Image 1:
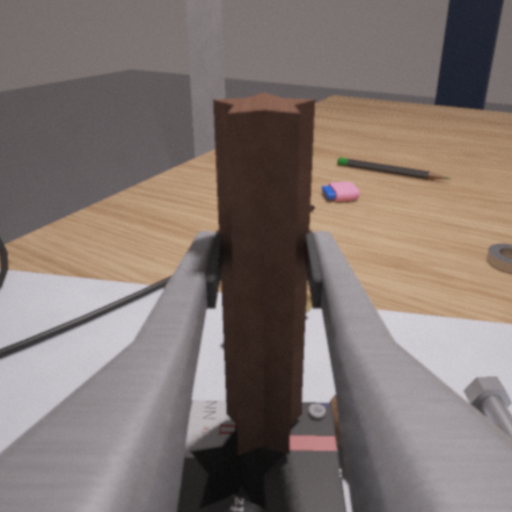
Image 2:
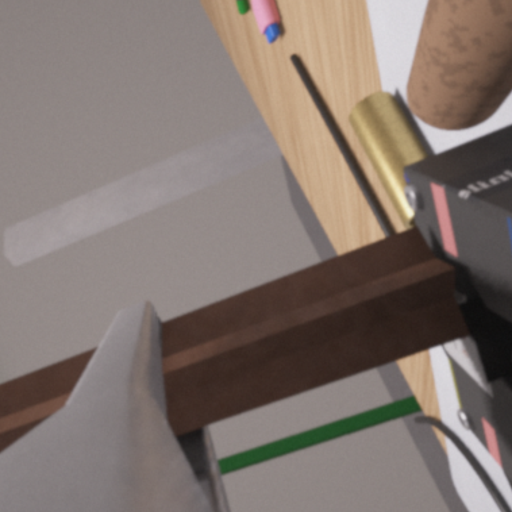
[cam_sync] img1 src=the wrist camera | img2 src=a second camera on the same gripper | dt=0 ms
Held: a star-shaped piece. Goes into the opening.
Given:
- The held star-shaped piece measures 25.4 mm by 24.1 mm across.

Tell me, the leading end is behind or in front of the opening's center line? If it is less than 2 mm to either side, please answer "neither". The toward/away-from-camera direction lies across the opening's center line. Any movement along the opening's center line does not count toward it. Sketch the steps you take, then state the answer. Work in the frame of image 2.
Image 2: leading end at (438, 283), opening at (486, 338)
Image 1: leading end at (264, 425), opening at (236, 465)
Let g be the gap along the axis, d the offset away from image 2's camera, and s the offset downward in image 2
s ≈ -13.7 mm
In image 2 it looks 3.8 mm out along the axis: 0.95 g + 0.31 d + 0.02 s = 3.8
In image 1 it looks 10.8 mm out along the axis: 0.6 g + 0.71 d - 0.36 s = 10.8
Solving: g = 2.2 mm, d = 6.4 mm
Answer: behind

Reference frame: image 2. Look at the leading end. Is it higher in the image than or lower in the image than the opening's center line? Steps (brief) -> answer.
Leading end at (438, 283), opening at (486, 338)
Gap along the axis ≈ 2.1 mm
Pushed straight in, it lands at (448, 279)
Its miss has a component of 67.8 px toward the top of the picture
Scale that way ≈ 4.94 px/mm
Offset = 67.8 / 4.94 = 13.7 mm
Answer: higher
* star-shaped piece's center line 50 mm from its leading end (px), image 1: (264, 296)
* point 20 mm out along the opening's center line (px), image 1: (235, 416)
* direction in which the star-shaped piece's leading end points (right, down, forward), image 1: [0.00, 0.92, 0.38]
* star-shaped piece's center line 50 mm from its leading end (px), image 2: (220, 362)
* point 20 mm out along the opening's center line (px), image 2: (386, 371)
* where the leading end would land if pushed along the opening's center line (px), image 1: (264, 429)

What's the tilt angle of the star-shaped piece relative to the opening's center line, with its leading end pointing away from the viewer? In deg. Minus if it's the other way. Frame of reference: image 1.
0

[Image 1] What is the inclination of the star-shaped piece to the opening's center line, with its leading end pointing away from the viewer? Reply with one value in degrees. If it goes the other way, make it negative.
0
